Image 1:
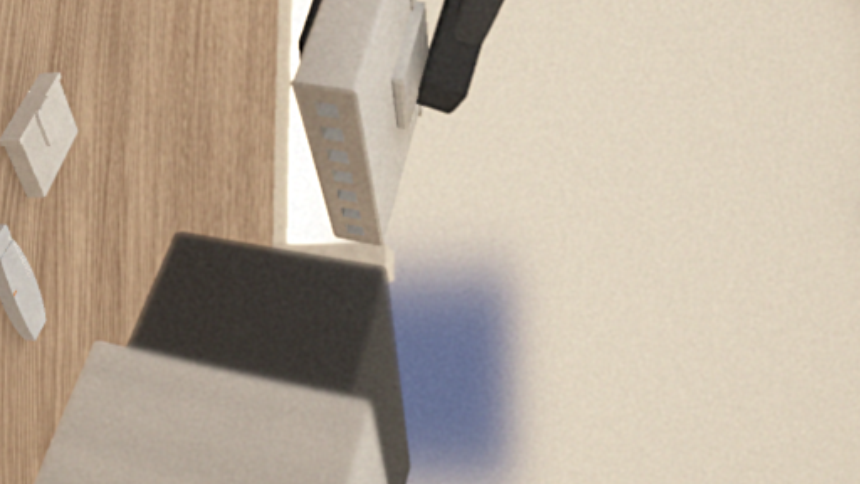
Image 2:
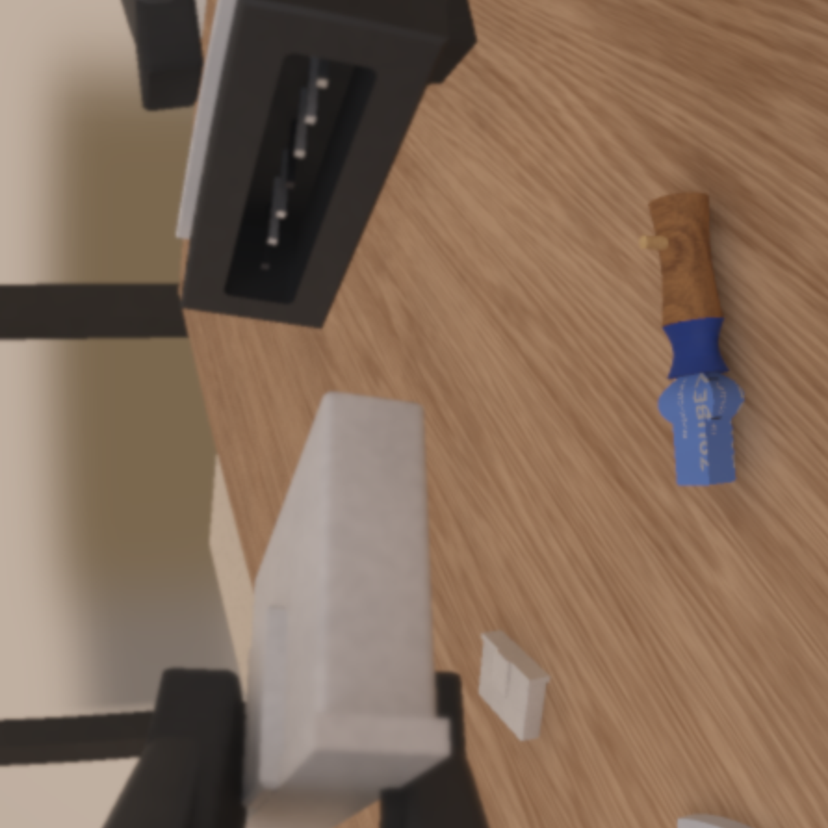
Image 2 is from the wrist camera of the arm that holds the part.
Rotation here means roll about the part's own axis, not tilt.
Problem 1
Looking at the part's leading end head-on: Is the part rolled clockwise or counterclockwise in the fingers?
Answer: counterclockwise
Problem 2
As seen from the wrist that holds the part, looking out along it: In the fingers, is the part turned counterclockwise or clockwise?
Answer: clockwise
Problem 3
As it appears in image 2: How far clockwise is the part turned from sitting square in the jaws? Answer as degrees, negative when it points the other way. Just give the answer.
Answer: 15.8
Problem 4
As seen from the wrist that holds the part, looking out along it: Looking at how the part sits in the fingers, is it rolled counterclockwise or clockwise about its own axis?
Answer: clockwise
